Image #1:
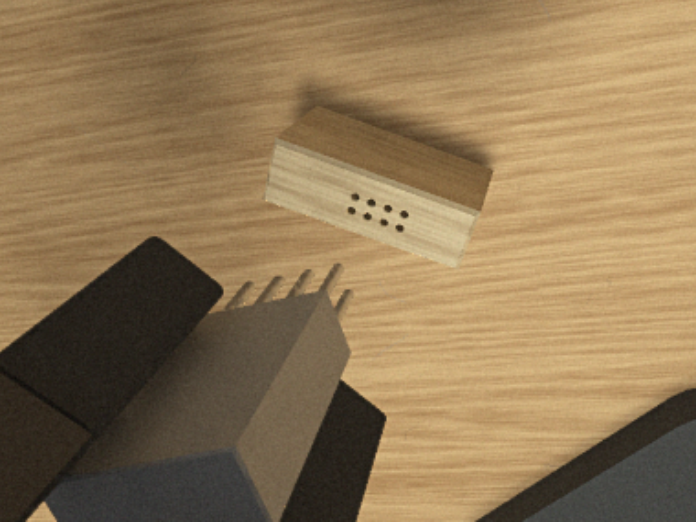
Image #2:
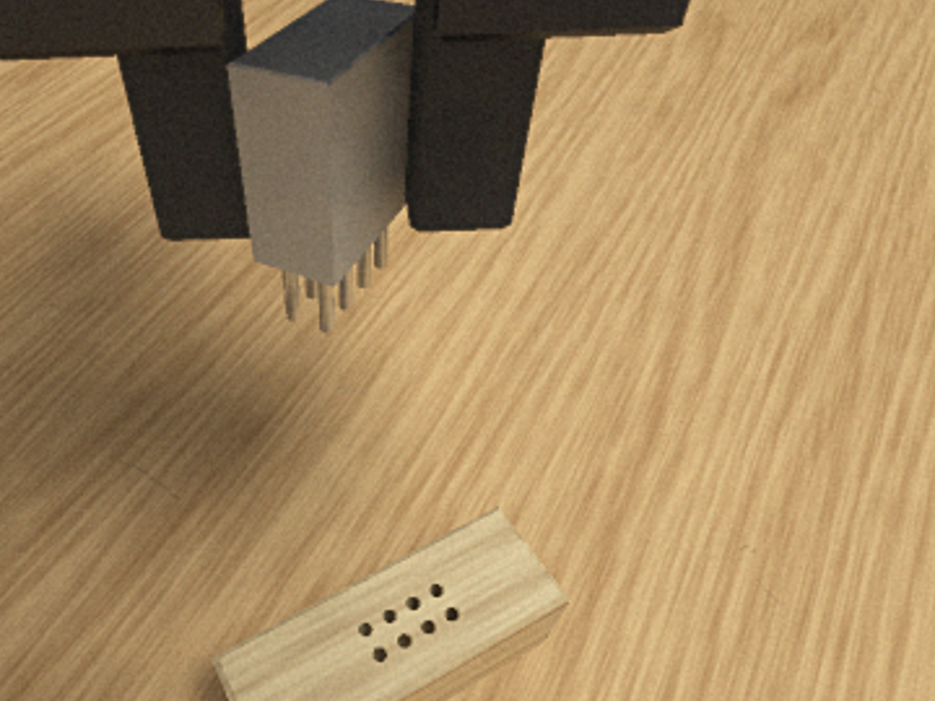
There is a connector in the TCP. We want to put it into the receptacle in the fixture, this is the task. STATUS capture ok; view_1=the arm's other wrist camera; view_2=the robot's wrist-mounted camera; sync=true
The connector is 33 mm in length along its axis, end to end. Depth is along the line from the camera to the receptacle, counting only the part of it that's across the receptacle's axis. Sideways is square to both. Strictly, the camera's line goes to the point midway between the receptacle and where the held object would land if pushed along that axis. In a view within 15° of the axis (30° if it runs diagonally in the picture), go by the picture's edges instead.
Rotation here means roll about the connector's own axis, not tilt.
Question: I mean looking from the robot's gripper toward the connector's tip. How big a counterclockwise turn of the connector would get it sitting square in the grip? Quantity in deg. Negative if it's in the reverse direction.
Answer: 30
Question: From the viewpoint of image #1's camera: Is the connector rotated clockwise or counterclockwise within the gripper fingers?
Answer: Clockwise
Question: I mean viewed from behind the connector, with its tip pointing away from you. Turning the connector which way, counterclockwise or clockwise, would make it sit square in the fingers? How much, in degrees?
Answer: Counterclockwise, 30°
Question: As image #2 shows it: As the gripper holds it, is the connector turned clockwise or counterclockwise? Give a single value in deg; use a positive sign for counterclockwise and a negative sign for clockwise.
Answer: -30
